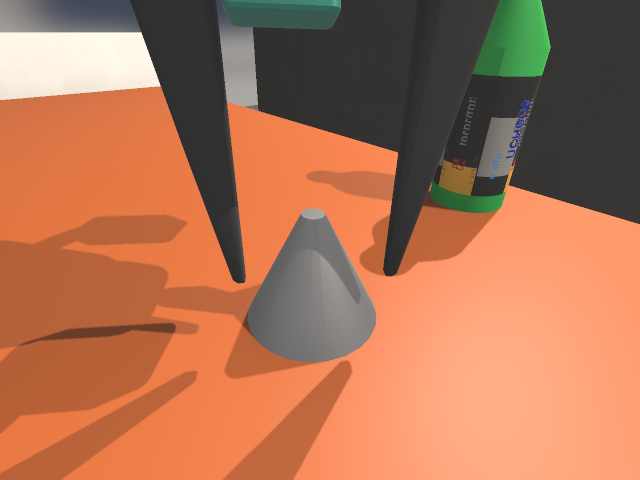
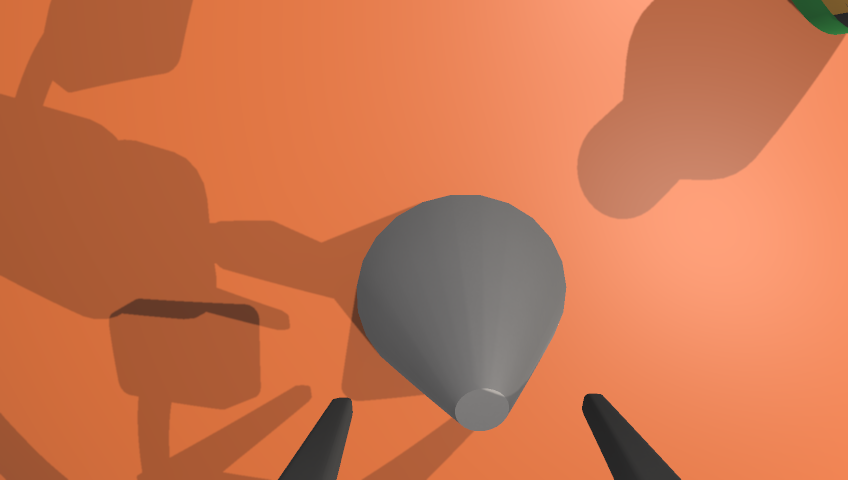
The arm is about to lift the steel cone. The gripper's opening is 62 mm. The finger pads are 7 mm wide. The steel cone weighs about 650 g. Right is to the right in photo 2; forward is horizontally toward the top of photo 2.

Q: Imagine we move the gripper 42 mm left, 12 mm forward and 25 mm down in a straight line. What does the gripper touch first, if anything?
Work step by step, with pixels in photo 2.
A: Path of the gripper's tip: (470, 408) to (326, 324)
Height above the table: 35 mm to 10 mm
After 16 mm, a finger hits the steel cone at (532, 370).
Answer: The steel cone
